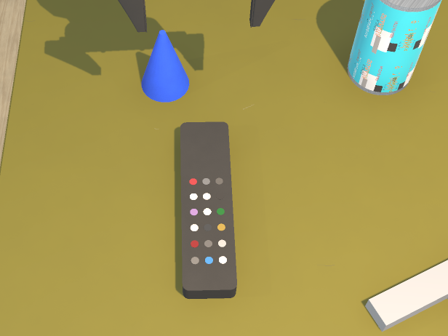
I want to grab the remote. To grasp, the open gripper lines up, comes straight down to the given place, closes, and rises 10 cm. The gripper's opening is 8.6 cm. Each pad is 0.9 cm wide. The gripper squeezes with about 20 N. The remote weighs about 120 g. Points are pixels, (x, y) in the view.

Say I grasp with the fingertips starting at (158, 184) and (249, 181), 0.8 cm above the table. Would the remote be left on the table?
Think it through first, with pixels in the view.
Way in: clear.
The fingers overlap it by 1.1 cm from their tips.
Width at the pads: 4.6 cm
Once gripped, the pads press on it head-on.
Weight: about 120 g
Center of mass: (206, 205), 2.4 cm horizontally from the middle of where it's gripped
The pads can hold that.
Answer: No
